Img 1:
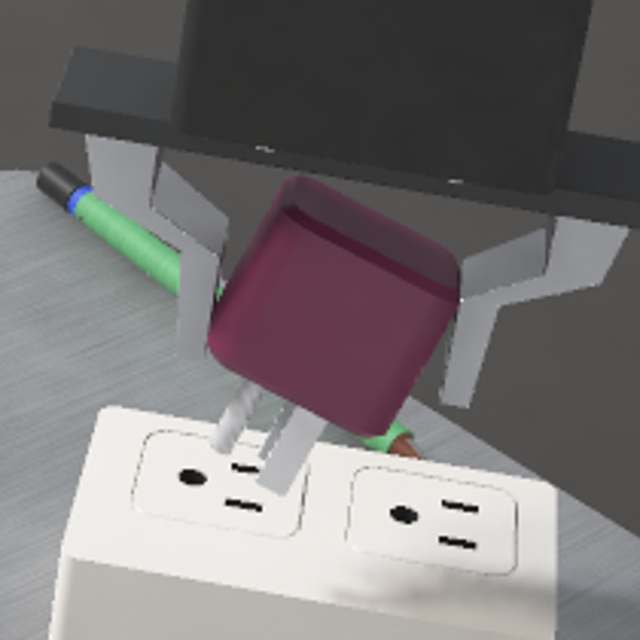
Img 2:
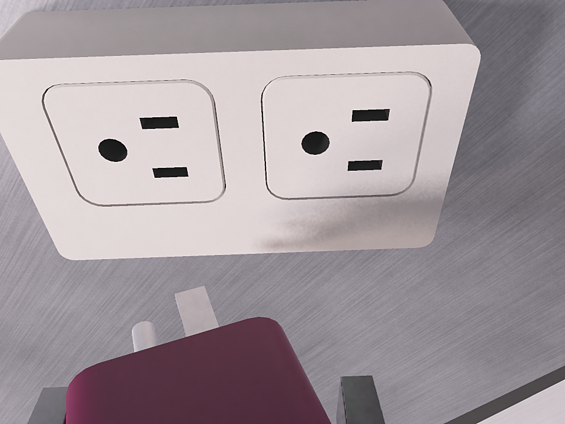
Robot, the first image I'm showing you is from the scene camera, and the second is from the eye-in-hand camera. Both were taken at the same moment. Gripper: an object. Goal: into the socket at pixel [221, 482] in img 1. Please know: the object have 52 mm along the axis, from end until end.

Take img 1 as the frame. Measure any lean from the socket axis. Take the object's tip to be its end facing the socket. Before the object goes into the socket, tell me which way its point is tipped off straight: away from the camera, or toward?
Toward
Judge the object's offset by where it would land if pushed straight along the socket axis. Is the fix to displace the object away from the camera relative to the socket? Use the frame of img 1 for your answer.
Yes
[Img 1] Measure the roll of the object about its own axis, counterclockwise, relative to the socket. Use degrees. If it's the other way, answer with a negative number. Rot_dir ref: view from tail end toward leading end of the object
0.0
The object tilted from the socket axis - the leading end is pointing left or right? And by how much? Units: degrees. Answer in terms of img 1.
19.0 degrees left
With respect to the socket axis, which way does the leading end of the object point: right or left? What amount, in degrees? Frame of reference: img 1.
19.0 degrees left
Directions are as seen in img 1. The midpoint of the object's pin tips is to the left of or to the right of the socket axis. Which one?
right
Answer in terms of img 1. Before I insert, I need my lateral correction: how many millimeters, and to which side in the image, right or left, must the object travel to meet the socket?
4.1 mm, left
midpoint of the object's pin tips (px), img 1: (246, 464)
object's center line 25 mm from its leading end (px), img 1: (308, 352)
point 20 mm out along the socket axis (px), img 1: (235, 397)
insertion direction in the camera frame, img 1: [-0.14, 0.91, 0.38]
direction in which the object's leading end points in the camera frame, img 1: [-0.47, 0.87, 0.18]
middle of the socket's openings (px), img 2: (140, 149)
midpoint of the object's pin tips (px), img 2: (170, 320)
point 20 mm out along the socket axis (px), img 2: (120, 214)
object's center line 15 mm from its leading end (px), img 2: (183, 372)
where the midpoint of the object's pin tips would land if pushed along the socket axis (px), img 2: (183, 241)
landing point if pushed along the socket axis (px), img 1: (228, 568)
